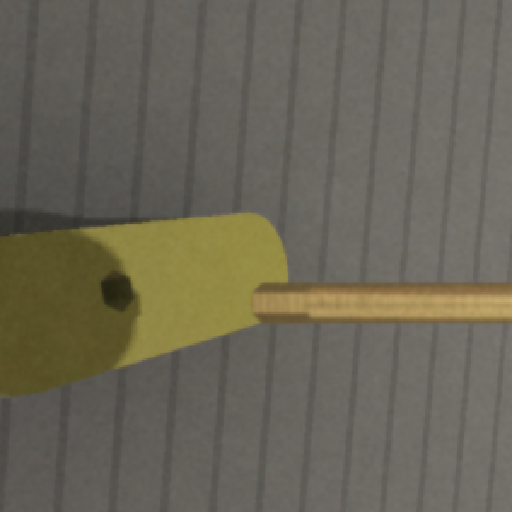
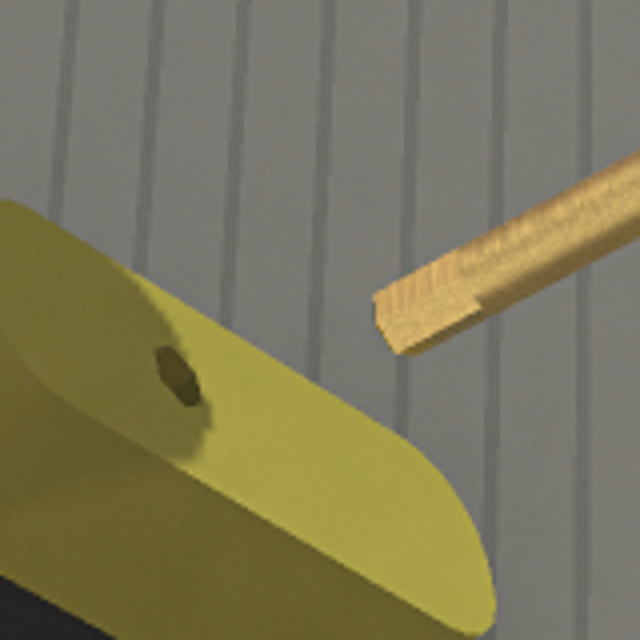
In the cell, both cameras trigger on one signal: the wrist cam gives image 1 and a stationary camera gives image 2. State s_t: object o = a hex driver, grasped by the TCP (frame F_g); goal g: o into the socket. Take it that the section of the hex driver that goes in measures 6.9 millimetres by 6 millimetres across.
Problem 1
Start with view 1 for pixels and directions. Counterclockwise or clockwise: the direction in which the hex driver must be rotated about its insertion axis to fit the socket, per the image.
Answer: counterclockwise
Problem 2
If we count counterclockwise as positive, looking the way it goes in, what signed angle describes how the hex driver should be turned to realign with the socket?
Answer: 9°
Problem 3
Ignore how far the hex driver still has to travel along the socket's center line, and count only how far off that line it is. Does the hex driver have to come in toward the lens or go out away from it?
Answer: in
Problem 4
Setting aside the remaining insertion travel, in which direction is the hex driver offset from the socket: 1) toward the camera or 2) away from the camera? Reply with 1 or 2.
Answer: 2
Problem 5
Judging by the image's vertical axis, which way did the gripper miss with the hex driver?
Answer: Down
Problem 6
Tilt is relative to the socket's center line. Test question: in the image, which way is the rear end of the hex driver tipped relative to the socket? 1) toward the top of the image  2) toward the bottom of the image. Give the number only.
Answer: 2
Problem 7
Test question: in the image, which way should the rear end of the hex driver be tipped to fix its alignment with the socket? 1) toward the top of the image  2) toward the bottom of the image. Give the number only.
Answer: 1
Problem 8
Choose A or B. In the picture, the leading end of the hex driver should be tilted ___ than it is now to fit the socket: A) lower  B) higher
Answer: A
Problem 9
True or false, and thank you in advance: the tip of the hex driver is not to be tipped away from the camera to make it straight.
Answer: False
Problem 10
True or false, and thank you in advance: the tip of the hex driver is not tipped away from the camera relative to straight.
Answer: True
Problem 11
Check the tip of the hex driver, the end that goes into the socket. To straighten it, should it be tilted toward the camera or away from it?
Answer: Away from it
